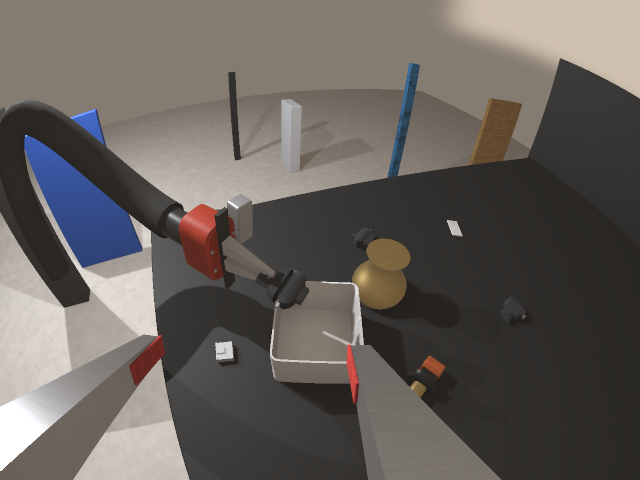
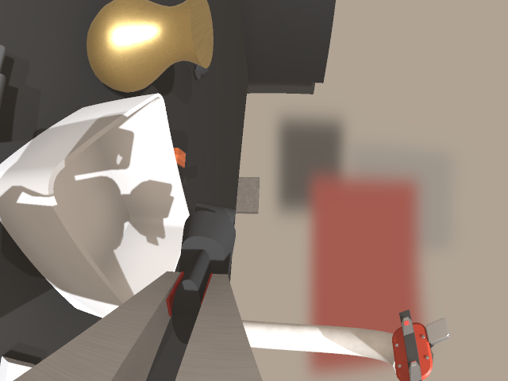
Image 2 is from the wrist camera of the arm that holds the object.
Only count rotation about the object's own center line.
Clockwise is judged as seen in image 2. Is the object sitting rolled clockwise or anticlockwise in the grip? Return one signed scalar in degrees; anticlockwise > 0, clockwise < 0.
-11
